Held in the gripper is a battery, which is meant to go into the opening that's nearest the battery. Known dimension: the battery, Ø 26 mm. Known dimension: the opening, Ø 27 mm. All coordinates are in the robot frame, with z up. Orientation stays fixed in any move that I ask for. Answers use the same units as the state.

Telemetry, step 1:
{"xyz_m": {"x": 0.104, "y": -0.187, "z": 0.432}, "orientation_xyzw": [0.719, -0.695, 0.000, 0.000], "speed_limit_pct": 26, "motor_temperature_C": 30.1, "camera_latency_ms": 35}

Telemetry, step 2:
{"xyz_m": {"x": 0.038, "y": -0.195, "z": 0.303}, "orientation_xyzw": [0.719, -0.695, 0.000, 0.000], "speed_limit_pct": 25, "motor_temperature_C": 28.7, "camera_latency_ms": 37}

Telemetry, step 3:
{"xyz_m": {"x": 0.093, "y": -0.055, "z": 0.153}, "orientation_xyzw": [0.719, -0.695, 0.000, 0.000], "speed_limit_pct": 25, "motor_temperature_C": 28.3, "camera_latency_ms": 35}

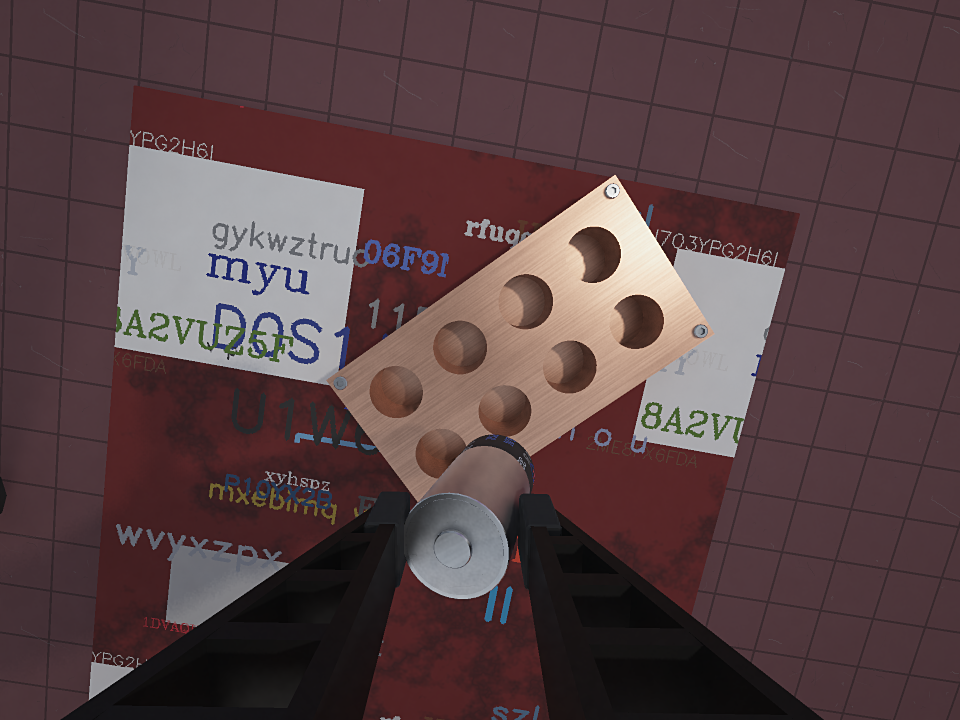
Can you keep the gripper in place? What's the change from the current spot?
{"x": 0.000, "y": 0.000, "z": 0.000}
